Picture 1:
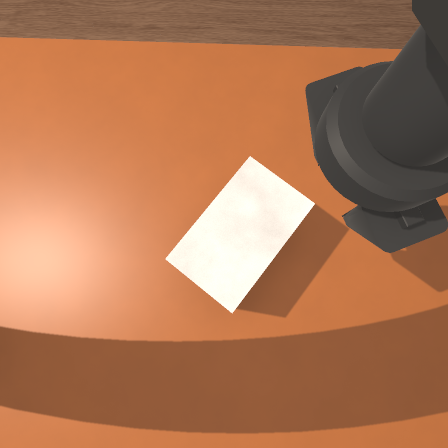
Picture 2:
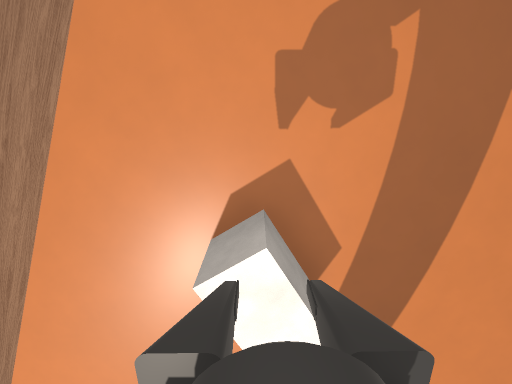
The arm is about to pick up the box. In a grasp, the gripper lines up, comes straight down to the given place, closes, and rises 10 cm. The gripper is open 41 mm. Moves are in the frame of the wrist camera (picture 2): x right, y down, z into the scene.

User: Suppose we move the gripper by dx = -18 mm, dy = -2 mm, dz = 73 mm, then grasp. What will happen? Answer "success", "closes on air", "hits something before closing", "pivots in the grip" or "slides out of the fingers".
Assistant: hits something before closing

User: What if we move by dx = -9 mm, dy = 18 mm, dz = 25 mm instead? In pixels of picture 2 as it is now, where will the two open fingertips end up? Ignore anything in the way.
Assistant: (228, 298) and (286, 297)

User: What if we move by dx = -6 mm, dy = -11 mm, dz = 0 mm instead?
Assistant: (228, 268) and (296, 267)
